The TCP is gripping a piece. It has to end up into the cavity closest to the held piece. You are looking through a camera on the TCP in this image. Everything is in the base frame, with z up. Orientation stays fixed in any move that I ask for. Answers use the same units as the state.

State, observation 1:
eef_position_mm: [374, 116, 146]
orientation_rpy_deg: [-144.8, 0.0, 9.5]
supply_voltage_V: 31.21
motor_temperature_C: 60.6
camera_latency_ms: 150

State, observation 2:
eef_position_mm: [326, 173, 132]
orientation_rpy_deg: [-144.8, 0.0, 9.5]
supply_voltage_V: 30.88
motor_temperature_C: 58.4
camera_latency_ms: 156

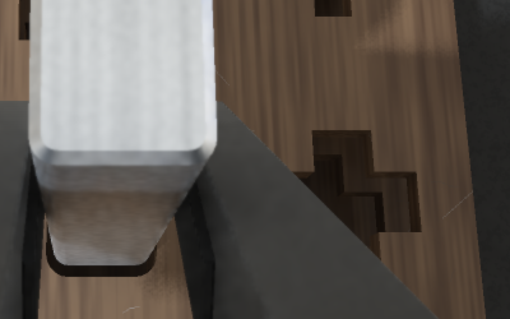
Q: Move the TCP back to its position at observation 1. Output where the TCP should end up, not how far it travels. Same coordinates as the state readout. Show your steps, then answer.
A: Now at [326, 173, 132]
Move by [48, -57, 14]
x: 326 + 48 = 374
y: 173 - 57 = 116
z: 132 + 14 = 146
=> [374, 116, 146]
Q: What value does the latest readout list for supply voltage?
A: 30.88 V
